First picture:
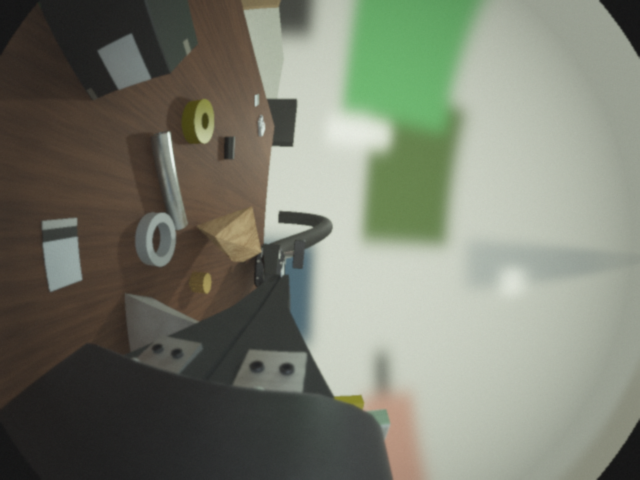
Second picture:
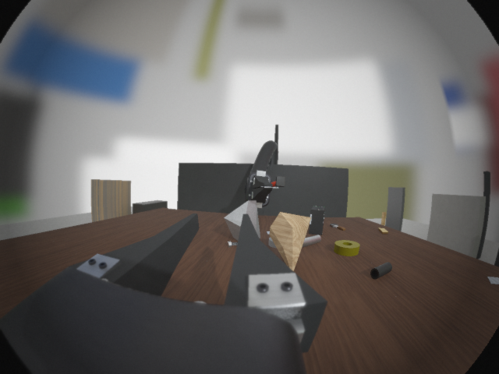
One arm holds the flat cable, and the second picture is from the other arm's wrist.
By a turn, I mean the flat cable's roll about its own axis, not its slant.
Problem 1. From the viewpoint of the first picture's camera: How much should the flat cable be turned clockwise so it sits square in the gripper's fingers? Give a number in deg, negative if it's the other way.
-4.4

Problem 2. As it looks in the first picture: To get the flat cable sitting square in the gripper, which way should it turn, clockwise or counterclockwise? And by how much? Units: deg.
counterclockwise, 4.4°
